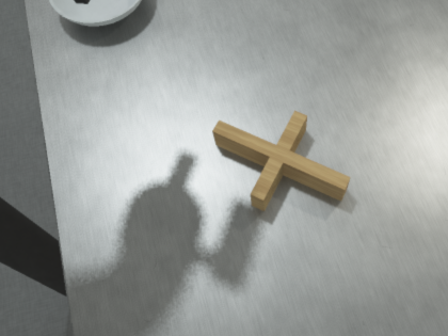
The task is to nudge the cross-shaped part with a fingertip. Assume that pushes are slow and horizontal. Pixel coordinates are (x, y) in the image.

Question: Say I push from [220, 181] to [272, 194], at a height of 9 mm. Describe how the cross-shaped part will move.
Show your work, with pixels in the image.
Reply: In the image, it goes mostly right.
The center of mass is at [279, 160].
The push's line passes below the center of mass.
Pushing right, below the center of mass, turns it counterclockwise.
Answer: It slides, and turns counterclockwise by about 15° (seen from above).
